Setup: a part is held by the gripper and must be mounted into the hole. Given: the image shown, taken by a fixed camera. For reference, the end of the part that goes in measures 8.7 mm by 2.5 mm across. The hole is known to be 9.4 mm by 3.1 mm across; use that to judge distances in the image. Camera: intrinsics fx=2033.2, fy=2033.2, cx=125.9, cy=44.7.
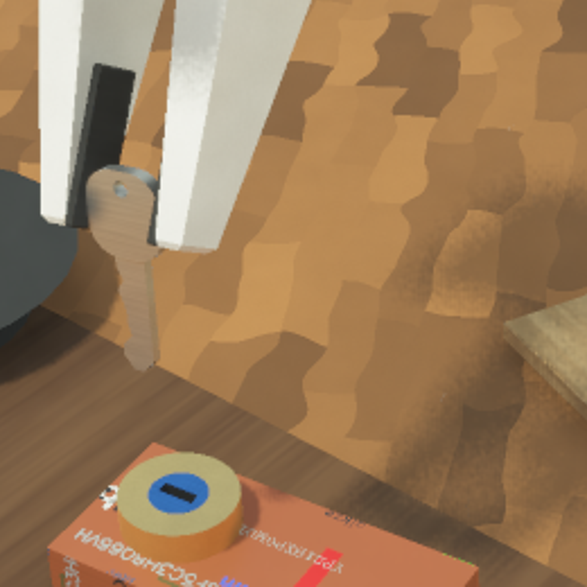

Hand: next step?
Swing the part's tail end 11° nearer to the camera, pivoting on its bottom. Roll it 2° anticlockwise, as seen from its tail end. Move the part 5.1 mm to the right and 6.8 mm further from the camera. Then slide it straight in.
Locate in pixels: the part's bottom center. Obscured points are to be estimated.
(143, 368)
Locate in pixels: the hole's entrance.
(178, 493)
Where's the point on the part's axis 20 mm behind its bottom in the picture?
(135, 287)
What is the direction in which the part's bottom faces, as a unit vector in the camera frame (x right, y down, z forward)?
[0.09, 0.95, 0.29]
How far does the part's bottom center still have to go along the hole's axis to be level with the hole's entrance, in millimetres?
42.7 mm
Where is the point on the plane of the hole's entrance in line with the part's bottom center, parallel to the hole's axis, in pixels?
(159, 514)
